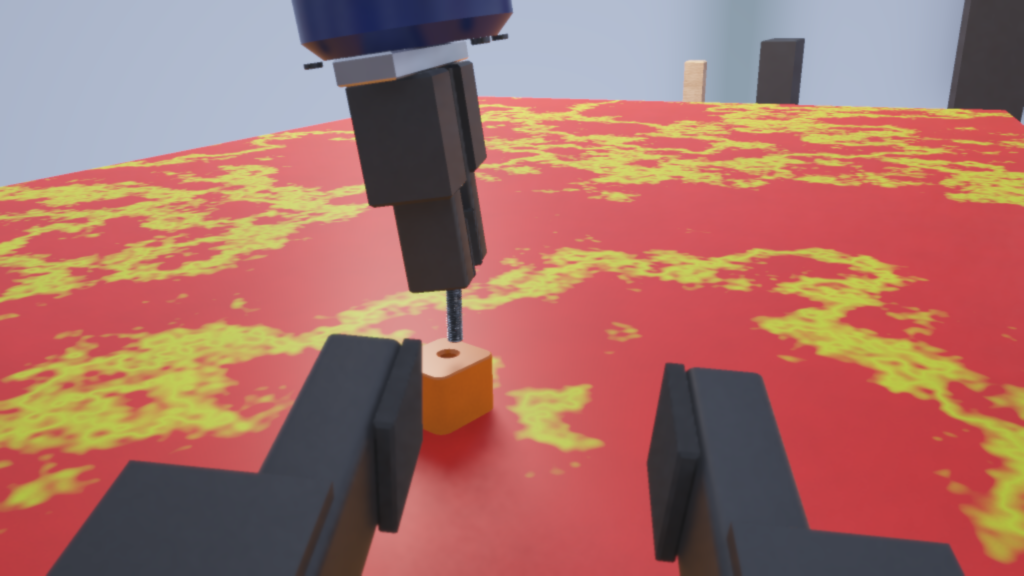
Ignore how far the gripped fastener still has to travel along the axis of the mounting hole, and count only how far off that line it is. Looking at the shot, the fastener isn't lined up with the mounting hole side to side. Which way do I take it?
Left

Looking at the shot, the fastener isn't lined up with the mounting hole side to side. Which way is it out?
Right

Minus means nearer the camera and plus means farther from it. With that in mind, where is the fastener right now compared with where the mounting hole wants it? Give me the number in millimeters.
-3.0 mm

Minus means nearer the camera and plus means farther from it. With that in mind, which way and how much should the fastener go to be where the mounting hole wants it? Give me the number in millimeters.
+3.0 mm
